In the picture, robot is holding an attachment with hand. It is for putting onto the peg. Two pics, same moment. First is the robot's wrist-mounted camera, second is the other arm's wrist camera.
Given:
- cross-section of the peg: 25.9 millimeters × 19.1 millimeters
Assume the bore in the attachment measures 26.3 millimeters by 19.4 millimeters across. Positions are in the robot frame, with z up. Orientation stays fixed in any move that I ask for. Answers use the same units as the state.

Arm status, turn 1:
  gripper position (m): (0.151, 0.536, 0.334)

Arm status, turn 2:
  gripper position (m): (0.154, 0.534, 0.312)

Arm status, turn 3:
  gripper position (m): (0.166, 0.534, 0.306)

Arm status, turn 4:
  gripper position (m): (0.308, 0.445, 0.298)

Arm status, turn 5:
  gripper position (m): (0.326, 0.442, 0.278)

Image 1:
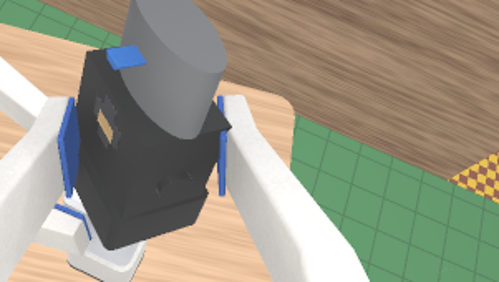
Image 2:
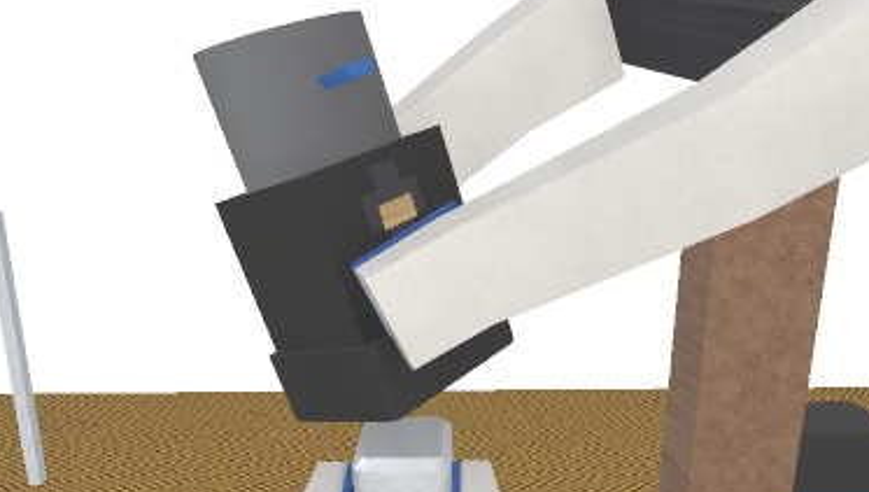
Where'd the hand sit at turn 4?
(0.308, 0.445, 0.298)
